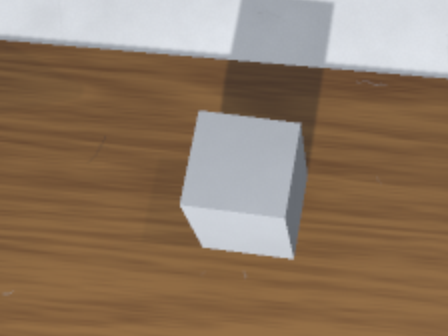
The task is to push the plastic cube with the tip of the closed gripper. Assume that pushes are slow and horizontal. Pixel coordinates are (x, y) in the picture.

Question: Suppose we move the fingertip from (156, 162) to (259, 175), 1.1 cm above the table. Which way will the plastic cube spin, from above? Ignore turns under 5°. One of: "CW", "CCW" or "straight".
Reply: CW
